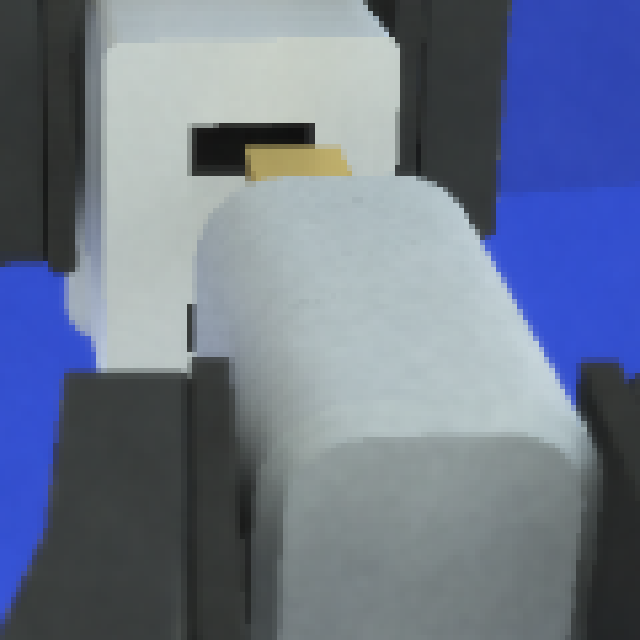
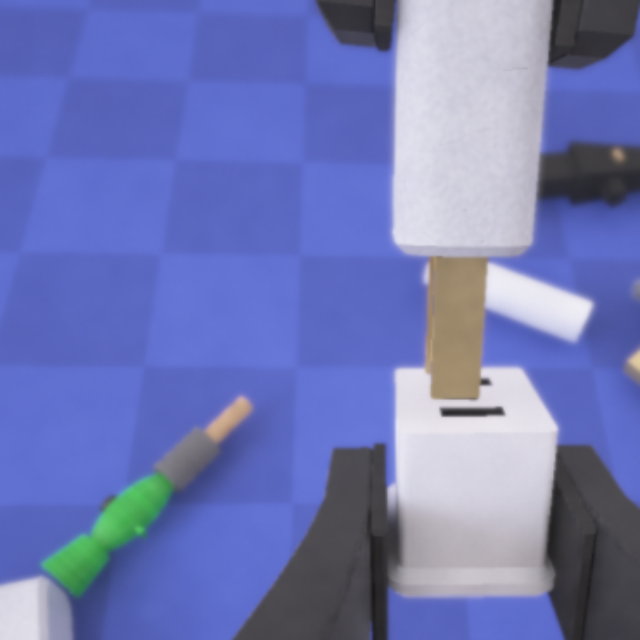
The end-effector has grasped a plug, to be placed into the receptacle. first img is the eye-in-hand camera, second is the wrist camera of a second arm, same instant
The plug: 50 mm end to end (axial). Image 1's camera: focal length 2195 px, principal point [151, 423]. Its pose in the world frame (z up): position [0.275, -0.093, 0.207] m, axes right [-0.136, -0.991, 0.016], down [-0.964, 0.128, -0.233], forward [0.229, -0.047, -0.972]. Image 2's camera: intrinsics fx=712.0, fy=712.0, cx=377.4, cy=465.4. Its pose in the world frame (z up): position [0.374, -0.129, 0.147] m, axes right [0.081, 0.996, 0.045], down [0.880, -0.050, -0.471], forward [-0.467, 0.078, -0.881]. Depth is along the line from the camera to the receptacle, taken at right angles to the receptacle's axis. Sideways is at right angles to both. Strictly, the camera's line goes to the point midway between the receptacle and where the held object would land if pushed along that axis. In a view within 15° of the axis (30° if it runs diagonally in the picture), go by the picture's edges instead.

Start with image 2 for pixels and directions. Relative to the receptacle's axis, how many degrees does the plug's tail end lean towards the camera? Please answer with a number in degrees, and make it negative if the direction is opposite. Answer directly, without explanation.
-3
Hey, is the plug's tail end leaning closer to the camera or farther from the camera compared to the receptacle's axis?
Farther
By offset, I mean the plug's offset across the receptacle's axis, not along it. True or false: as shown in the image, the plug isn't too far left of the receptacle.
False
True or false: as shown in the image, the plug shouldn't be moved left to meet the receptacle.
True
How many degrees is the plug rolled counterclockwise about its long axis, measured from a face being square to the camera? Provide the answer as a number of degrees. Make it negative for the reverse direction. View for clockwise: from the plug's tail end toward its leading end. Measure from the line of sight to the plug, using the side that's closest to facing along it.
6
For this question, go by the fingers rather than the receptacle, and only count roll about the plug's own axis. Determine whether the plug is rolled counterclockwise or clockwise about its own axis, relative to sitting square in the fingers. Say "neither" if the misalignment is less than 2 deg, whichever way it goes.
neither
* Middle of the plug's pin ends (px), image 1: [287, 245]
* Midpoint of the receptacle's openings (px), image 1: [249, 239]
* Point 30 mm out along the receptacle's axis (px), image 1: [322, 416]
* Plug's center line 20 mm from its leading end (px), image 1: [331, 370]
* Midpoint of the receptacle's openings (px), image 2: [467, 396]
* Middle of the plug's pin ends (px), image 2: [450, 385]
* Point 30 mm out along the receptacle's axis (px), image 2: [476, 162]
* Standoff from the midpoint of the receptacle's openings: 1.5 mm
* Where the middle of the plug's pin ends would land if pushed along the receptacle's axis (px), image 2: [449, 396]
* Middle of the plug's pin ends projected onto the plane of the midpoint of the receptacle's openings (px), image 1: [284, 237]
